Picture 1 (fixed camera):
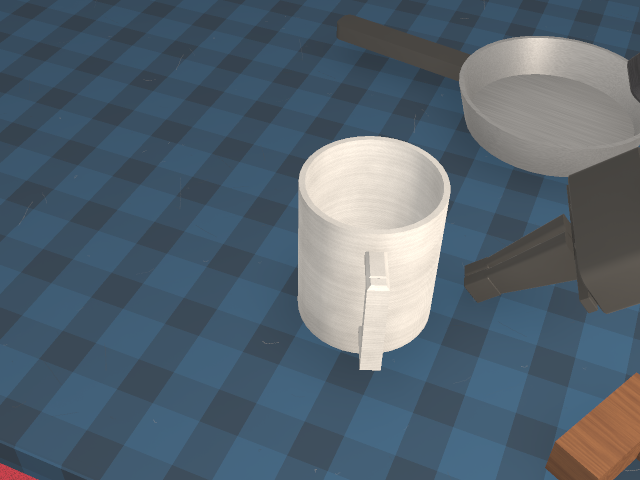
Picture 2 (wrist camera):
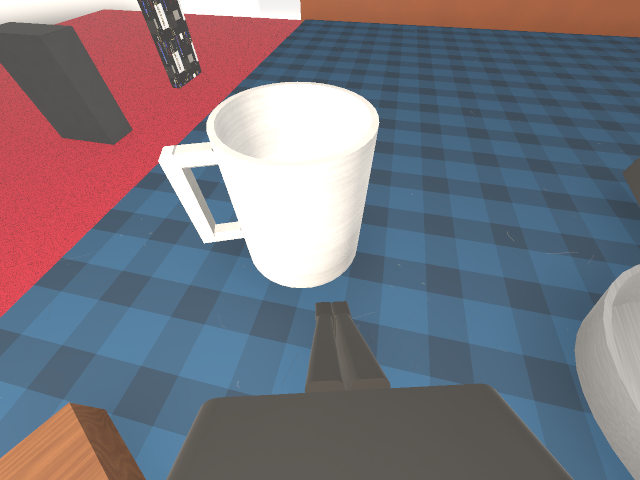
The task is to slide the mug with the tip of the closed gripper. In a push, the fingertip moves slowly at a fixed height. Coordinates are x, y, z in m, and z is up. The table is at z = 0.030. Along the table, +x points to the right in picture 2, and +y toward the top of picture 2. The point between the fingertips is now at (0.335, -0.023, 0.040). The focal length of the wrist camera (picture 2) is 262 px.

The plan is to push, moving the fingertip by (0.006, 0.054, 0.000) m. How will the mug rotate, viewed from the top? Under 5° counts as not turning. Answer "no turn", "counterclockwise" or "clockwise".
counterclockwise

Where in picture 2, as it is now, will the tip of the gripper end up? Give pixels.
(337, 245)

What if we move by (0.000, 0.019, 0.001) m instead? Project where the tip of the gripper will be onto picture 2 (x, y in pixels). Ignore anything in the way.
(330, 286)
